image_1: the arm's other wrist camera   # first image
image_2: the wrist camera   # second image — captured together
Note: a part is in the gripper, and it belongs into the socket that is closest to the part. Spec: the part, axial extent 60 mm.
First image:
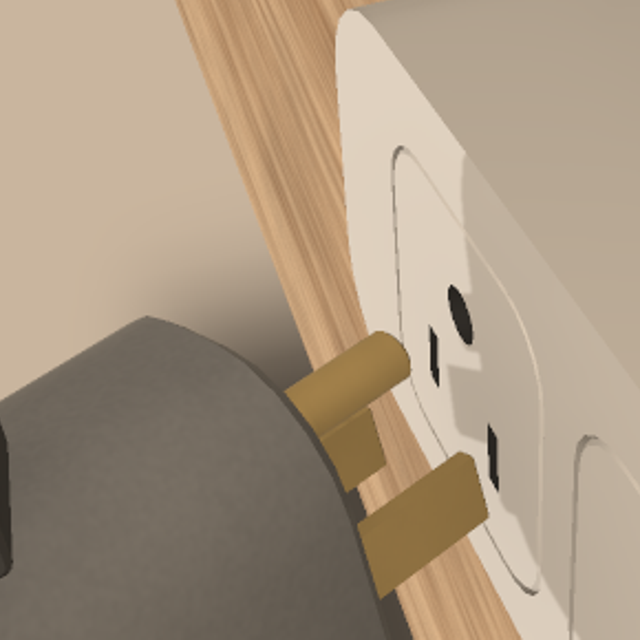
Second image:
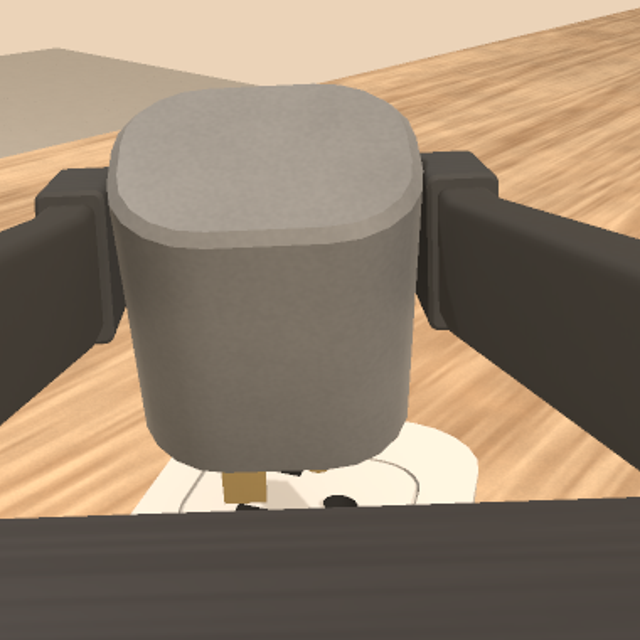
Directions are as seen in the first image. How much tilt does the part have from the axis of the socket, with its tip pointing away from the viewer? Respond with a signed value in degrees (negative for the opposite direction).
+18
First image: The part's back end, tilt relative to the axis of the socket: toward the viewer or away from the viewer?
Toward
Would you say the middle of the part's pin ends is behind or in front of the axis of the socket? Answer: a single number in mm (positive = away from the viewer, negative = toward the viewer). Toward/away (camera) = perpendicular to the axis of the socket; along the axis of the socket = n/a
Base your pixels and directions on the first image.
+3.0
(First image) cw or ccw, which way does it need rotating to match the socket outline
cw
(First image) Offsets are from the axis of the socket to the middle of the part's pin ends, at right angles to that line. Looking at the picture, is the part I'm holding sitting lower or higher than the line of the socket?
lower
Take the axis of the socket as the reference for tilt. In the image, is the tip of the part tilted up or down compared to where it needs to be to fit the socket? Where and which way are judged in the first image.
up
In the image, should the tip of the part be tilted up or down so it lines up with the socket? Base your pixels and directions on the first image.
down
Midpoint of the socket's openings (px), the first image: (461, 364)
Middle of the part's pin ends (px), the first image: (410, 408)
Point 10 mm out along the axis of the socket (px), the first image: (351, 390)
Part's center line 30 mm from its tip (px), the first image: (145, 591)
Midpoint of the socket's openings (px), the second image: (302, 496)
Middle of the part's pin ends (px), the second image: (279, 463)
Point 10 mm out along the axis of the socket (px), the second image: (307, 437)
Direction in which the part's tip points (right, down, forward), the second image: [0.06, 0.76, 0.64]
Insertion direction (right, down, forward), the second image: [-0.05, 0.96, 0.28]
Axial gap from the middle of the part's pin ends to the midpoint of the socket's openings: 4.7 mm
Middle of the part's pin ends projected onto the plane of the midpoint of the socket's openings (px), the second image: (277, 490)
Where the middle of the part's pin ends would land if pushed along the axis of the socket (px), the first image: (461, 395)
